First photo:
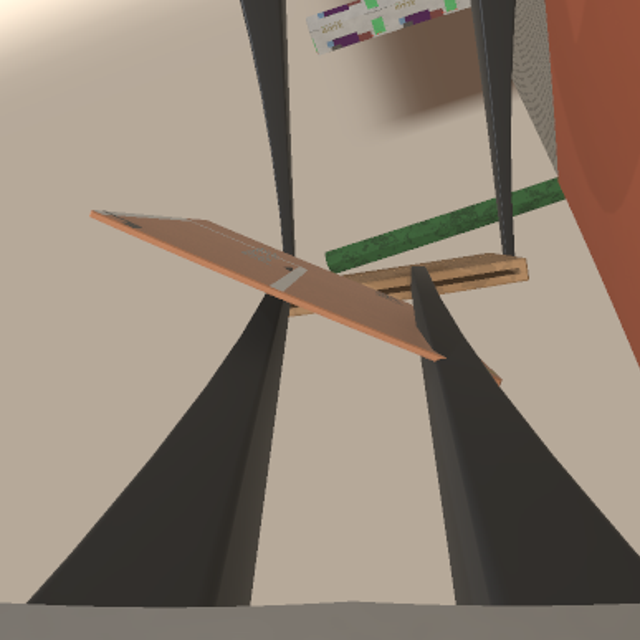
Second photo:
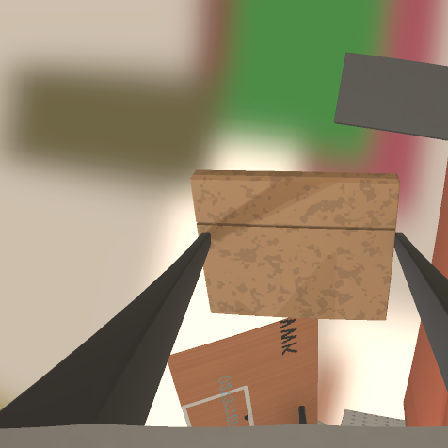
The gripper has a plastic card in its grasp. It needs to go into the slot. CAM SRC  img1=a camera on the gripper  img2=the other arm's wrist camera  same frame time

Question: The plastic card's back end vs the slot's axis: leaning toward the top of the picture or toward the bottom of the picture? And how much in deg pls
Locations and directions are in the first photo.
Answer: 0°
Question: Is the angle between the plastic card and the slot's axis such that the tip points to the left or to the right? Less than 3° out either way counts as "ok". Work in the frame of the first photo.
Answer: ok
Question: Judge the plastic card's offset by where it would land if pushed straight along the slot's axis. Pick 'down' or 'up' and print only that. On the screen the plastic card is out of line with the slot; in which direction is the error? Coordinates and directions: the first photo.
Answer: up
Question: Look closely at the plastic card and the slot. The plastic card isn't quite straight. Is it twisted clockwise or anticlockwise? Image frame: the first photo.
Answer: clockwise
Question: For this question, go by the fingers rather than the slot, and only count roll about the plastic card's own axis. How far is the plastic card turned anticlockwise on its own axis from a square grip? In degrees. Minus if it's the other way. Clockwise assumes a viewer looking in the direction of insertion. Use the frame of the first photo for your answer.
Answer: -23
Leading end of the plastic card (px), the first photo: [319, 269]
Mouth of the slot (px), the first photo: [400, 289]
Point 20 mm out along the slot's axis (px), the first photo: [406, 295]
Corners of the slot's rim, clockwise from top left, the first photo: [283, 303], [515, 268], [515, 274], [284, 309]
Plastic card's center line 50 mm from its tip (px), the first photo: [308, 282]
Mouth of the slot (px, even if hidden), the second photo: [297, 313]
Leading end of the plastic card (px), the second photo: [244, 332]
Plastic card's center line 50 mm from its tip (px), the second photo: [256, 420]
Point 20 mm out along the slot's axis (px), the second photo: [299, 354]
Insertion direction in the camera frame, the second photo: [-0.02, -0.88, -0.48]
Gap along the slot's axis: 3.2 mm
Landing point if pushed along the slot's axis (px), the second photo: [243, 325]
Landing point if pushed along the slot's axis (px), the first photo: [320, 268]
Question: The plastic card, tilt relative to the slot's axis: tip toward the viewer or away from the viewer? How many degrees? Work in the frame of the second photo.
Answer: 0°
